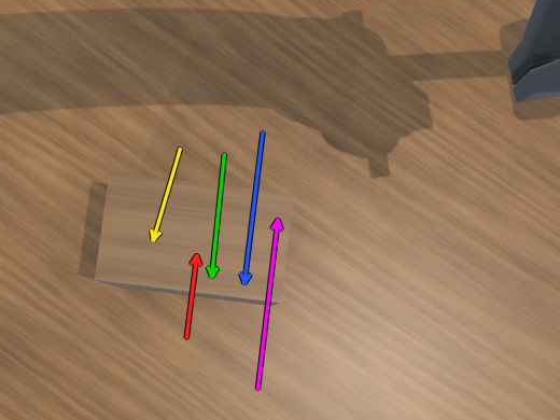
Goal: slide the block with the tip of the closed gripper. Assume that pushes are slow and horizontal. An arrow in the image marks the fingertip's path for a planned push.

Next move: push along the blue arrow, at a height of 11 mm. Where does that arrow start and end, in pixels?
From [262, 132] to [244, 283]

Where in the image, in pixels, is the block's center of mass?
[196, 244]

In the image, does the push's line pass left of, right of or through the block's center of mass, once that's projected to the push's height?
Right of it

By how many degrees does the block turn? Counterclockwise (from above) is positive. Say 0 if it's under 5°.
-58
